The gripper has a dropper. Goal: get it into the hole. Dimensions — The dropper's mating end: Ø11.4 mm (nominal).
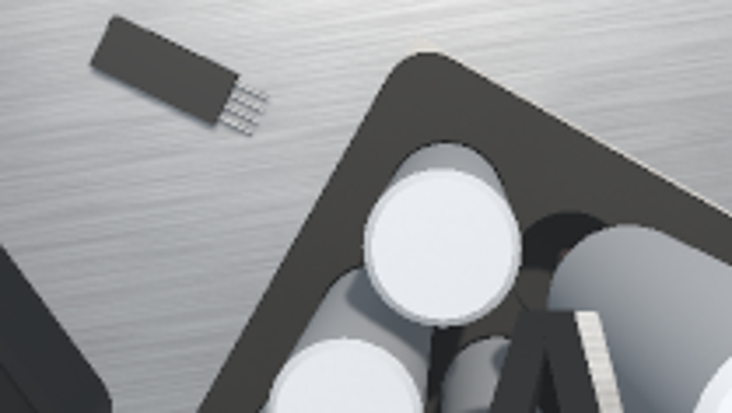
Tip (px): (566, 257)
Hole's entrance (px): (570, 271)
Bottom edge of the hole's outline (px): (570, 330)
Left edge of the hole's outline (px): (510, 270)
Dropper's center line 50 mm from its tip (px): (652, 324)
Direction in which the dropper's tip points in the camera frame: [0.00, 0.01, 1.00]
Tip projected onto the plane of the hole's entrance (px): (555, 238)

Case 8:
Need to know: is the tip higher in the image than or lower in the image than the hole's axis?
Higher

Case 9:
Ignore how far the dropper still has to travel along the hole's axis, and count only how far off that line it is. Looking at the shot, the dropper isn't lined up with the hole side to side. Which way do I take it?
Right

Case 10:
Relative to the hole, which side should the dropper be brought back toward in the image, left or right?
Right

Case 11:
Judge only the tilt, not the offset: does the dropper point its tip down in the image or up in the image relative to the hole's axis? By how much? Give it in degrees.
0 deg

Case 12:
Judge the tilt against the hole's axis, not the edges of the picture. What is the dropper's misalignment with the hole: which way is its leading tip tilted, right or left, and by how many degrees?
Left, 5 degrees

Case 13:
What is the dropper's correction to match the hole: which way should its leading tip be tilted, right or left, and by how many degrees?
Right, 5 degrees
